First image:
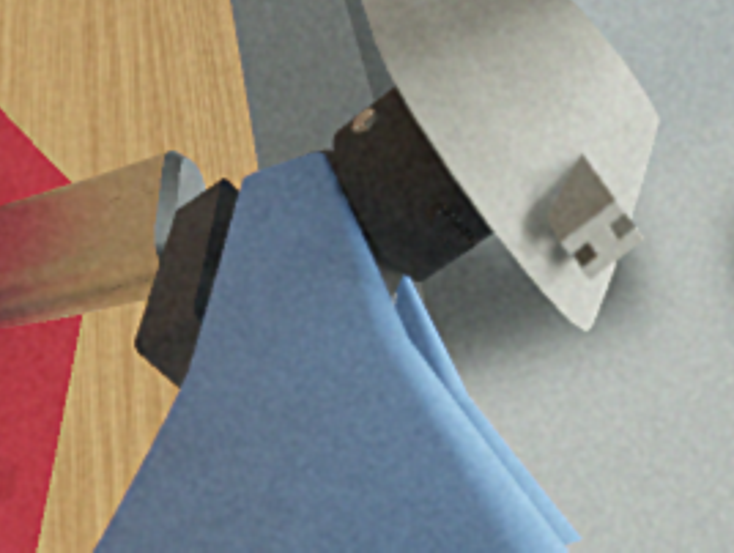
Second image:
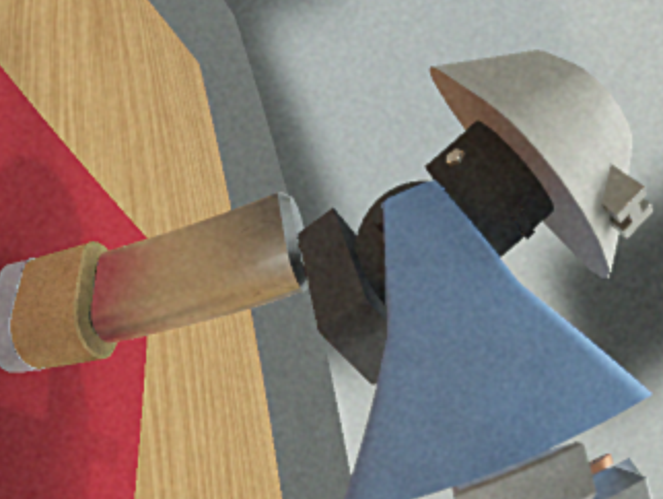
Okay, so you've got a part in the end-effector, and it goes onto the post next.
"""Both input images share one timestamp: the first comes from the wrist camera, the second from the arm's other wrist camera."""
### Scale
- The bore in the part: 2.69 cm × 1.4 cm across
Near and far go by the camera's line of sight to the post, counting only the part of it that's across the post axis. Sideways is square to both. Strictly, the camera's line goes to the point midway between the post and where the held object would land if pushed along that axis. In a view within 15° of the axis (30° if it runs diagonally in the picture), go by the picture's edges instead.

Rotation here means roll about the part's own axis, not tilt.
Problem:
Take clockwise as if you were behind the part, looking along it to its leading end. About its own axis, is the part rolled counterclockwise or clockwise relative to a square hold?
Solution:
Clockwise
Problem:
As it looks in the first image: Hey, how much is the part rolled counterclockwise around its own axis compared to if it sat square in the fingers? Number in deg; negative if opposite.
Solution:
-31.5
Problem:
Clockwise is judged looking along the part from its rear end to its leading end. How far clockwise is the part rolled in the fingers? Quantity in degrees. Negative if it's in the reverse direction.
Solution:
31.5
